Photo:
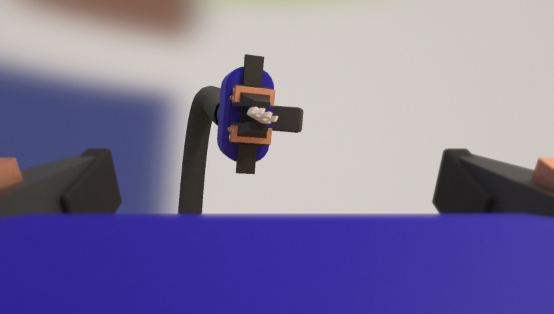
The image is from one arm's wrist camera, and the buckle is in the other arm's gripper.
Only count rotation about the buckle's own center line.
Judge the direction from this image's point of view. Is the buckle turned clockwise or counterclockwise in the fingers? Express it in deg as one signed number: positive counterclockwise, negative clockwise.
-24.3
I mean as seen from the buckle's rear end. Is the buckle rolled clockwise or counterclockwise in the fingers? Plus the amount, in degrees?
counterclockwise, 24.3°
